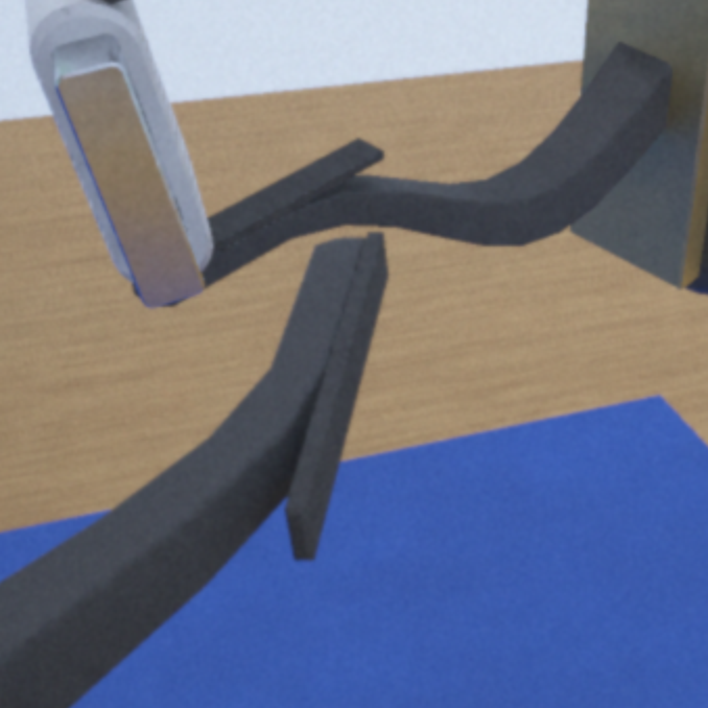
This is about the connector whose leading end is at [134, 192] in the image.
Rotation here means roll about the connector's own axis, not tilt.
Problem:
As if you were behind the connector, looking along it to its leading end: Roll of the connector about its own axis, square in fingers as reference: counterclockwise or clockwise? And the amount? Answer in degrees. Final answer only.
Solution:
10° clockwise
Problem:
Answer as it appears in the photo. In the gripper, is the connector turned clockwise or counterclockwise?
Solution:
counterclockwise
